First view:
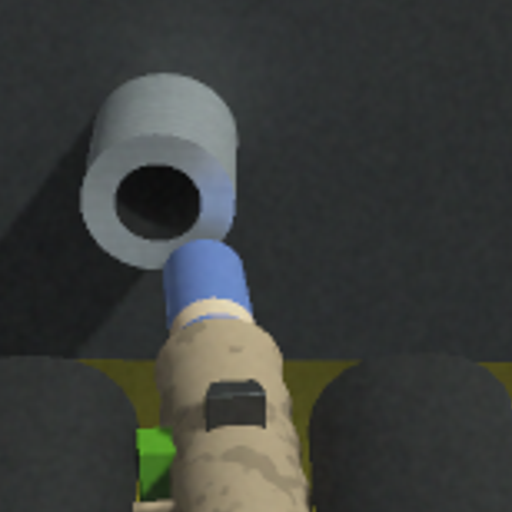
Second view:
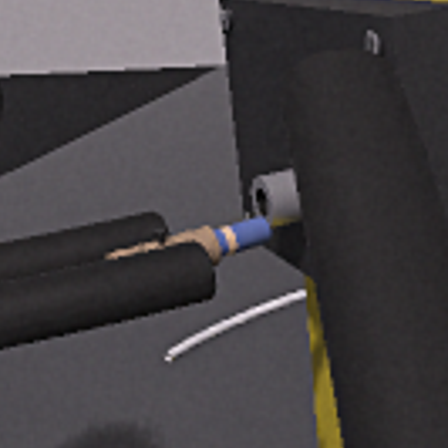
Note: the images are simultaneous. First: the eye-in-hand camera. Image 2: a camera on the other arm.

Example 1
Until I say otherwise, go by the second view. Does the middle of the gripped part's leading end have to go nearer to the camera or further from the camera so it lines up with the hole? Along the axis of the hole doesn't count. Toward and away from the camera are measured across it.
Further
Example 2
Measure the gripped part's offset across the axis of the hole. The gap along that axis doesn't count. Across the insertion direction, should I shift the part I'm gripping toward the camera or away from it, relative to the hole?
I should shift it away from the camera.
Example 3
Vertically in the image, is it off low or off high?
Low
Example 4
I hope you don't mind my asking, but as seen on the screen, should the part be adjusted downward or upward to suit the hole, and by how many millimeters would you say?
Upward, 5.9 mm
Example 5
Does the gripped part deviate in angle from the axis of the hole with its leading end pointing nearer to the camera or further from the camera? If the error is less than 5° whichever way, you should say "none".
Further
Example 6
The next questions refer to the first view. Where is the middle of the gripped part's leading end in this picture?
(202, 272)
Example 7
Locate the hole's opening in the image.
(157, 203)
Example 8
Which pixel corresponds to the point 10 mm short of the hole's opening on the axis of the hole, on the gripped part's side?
(149, 271)
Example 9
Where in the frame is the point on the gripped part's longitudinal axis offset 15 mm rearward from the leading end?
(221, 387)
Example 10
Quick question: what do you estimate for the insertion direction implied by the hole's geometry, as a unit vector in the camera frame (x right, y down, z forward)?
[0.02, -0.51, 0.86]
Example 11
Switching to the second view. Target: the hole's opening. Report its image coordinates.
(262, 202)
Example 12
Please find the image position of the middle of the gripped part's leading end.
(264, 229)
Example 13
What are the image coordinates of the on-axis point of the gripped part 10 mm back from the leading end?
(223, 242)
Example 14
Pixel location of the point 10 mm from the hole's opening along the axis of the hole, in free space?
(219, 212)
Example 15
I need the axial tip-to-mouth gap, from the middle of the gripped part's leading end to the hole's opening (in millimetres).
1.6
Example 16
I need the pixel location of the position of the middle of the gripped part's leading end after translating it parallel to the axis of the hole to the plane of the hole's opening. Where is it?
(270, 228)
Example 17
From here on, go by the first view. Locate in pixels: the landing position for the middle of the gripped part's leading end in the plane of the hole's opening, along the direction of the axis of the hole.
(203, 262)
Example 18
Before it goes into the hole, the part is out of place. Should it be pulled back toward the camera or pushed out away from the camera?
Pulled back
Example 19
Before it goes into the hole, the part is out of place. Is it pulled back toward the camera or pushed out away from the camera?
Pushed out
